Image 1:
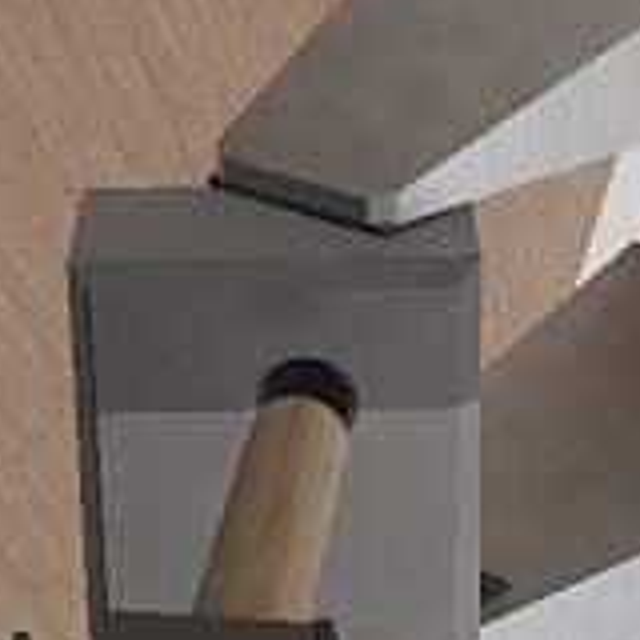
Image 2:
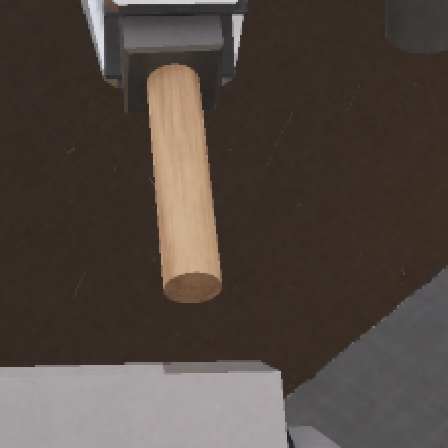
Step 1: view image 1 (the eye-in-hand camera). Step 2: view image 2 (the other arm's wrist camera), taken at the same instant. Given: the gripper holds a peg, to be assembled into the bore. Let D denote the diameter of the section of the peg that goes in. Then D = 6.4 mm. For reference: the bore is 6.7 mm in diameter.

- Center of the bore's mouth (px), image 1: x=302, y=404
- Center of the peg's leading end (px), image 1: x=298, y=440
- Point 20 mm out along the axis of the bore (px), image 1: x=302, y=545
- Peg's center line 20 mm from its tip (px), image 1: x=253, y=605
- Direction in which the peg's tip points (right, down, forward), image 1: [0.18, -0.37, 0.91]
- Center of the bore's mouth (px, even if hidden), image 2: x=163, y=401
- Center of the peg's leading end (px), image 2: x=192, y=288
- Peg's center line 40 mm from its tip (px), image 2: x=166, y=24
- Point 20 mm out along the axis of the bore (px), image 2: x=155, y=232
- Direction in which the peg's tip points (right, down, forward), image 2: [0.03, 0.82, -0.57]
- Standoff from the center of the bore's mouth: 13.0 mm
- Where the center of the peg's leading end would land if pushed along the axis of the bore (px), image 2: x=199, y=401
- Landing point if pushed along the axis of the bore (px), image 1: x=299, y=355

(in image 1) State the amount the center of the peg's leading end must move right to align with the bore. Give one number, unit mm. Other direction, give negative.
0.3

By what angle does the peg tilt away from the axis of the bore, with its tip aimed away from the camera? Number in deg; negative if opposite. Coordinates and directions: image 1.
-1

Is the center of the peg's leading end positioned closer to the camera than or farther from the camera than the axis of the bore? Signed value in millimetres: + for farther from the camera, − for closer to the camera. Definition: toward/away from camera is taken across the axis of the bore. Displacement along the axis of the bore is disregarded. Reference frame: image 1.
-3.8

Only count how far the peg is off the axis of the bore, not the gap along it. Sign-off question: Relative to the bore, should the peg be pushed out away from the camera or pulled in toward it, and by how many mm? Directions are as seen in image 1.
Out away from the camera, 3.8 mm

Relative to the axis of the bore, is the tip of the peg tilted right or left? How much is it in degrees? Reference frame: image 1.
Right, 7 deg

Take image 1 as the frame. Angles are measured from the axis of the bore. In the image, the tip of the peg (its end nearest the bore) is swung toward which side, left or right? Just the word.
right
